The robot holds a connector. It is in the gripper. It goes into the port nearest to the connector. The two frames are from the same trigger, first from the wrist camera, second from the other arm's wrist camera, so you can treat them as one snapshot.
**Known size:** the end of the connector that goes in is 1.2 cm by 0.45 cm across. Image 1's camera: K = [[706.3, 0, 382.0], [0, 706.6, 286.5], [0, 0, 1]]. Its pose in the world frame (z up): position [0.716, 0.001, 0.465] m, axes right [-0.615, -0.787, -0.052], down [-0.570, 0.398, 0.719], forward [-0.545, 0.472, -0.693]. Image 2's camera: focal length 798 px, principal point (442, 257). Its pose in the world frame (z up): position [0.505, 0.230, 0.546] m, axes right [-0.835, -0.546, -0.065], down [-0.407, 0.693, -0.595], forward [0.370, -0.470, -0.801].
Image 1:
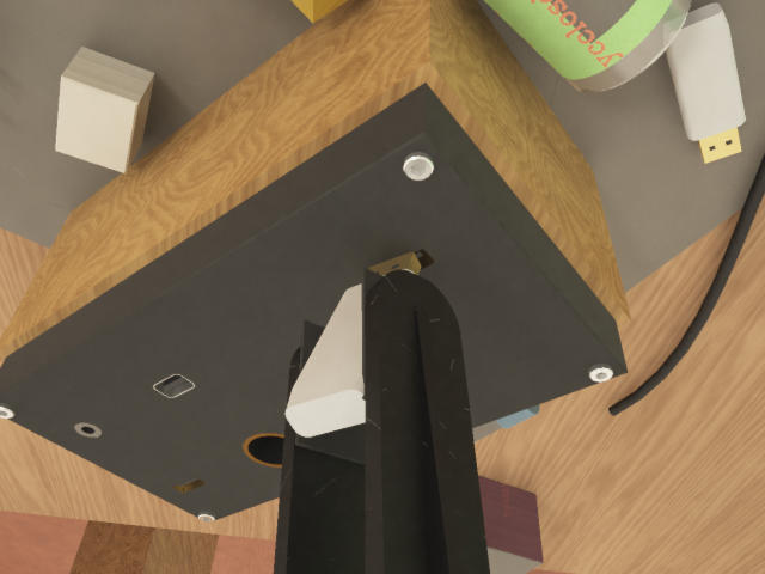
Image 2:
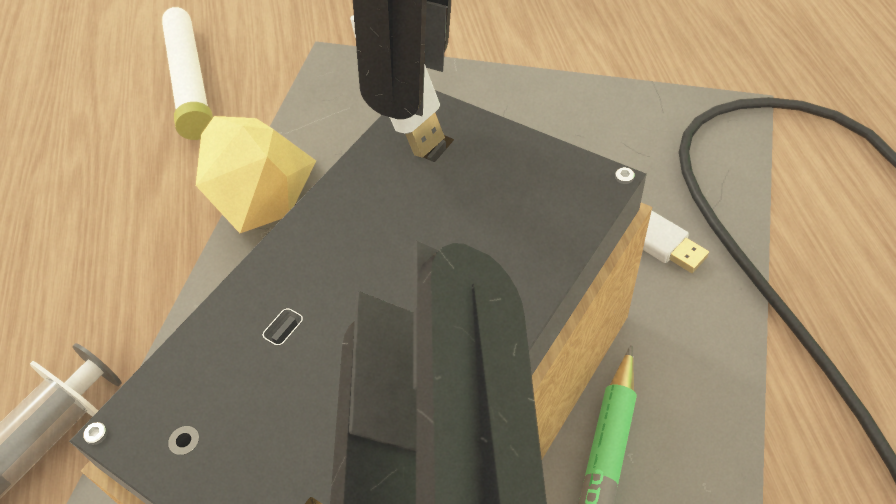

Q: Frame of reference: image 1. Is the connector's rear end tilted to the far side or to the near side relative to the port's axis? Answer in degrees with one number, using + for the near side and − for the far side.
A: +16
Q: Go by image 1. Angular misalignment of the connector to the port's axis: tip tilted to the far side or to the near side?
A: far side
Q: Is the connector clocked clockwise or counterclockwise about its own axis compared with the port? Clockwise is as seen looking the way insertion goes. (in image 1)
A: clockwise
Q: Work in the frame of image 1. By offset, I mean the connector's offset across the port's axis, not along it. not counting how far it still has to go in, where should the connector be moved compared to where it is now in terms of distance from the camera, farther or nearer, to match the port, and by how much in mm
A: farther, 1 mm
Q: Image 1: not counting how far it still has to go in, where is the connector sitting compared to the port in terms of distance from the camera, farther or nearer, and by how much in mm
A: nearer, 1 mm
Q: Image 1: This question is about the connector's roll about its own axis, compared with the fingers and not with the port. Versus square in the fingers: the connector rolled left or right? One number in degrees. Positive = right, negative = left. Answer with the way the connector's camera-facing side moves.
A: +21
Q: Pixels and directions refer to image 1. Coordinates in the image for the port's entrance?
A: (407, 266)
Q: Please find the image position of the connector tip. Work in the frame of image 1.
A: (395, 266)
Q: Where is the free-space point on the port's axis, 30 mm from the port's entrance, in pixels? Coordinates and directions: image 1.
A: (403, 368)
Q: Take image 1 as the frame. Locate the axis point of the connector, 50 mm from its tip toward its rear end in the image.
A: (334, 400)
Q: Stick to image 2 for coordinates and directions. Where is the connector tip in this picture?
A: (429, 146)
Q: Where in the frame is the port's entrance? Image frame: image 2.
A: (438, 148)
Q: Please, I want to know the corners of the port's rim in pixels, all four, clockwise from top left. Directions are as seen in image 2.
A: (442, 134), (454, 139), (434, 162), (422, 157)
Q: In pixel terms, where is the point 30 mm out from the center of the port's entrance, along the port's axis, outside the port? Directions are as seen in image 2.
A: (431, 81)
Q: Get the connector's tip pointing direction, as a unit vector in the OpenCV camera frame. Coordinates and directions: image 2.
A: [0.31, 0.71, 0.63]
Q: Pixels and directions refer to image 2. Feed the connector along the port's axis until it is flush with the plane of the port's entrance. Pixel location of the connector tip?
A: (430, 148)
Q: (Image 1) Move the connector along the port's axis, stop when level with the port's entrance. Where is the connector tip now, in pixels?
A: (395, 263)
